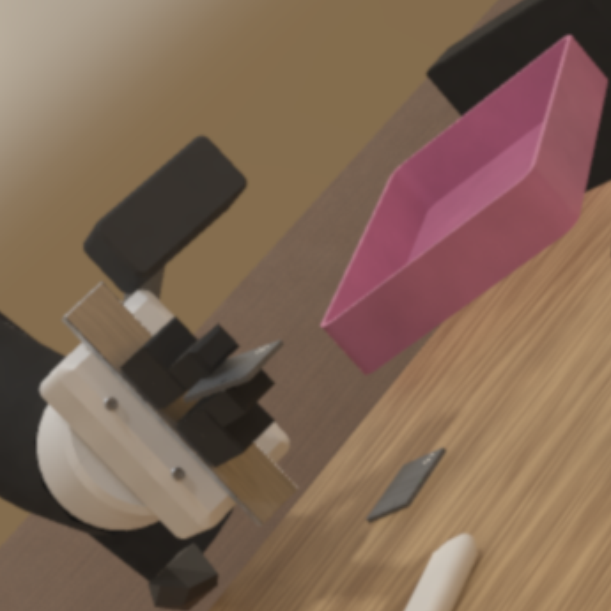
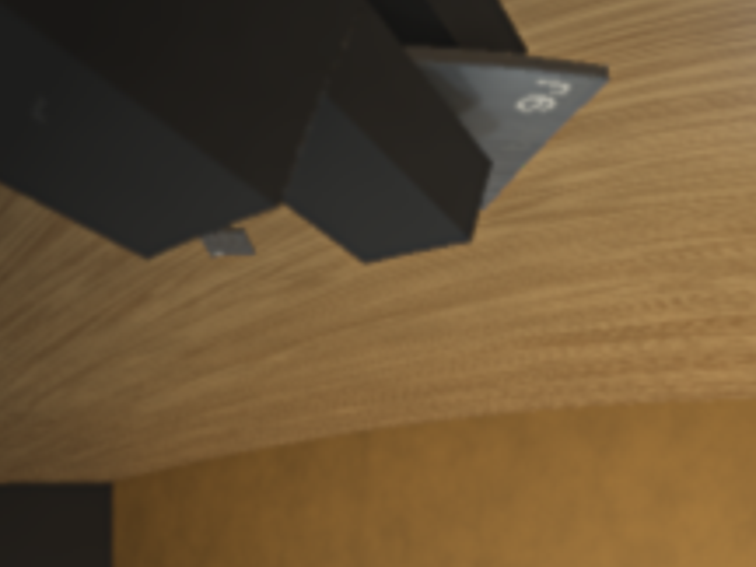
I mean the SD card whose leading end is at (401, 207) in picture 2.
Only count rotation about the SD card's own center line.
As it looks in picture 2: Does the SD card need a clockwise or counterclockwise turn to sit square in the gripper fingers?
clockwise

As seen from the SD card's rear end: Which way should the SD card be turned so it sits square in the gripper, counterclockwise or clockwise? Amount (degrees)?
19° clockwise

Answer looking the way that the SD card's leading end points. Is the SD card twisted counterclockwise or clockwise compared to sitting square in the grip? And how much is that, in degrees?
19° counterclockwise
